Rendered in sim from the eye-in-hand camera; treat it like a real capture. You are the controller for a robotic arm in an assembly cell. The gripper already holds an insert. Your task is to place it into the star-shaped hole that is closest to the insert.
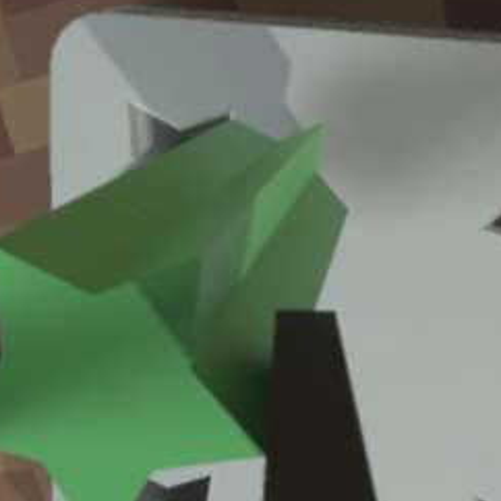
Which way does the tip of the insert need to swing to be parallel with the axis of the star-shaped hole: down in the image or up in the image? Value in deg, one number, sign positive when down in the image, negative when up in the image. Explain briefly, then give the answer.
Tip at (276, 183)
50 mm back along its center line: (234, 231)
If it were straight, that would be at (254, 251)
The difference has a component of 19.4 px up in the image
At about 6.07 px/mm, that's 19.4 / 6.07 = 3.2 mm
Its rear end leans asin(3.2 / 50) = 4° that way, so its tip points down in the image
=> -4

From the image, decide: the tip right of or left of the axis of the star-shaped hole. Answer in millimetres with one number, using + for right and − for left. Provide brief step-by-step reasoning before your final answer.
Tip at (276, 183), star-shaped hole at (178, 175)
Gap along the axis ≈ 12.2 mm
Pushed straight in, it lands at (280, 171)
Its miss has a component of 102.1 px right
Scale that way ≈ 4.52 px/mm
Offset = 102.1 / 4.52 = 22.6 mm
=> 22.6

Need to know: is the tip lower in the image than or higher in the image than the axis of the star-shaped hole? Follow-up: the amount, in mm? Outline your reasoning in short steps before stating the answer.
Tip at (276, 183), star-shaped hole at (178, 175)
Gap along the axis ≈ 12.2 mm
Pushed straight in, it lands at (280, 171)
Its miss has a component of 5.9 px up in the image
Scale that way ≈ 4.46 px/mm
Offset = 5.9 / 4.46 = 1.3 mm
=> 1.3 mm higher

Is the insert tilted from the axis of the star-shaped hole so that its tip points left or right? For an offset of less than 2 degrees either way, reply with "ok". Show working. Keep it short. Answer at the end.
Tip at (276, 183)
50 mm back along its center line: (234, 231)
If it were straight, that would be at (254, 251)
The difference has a component of 19.3 px left
At about 6.28 px/mm, that's 19.3 / 6.28 = 3.1 mm
Its rear end leans asin(3.1 / 50) = 4° that way, so its tip points right
=> right

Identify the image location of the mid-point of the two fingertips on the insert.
(136, 334)

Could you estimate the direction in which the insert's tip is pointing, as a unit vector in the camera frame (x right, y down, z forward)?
[0.11, -0.24, 0.96]

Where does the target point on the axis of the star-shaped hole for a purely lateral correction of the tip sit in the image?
(168, 188)
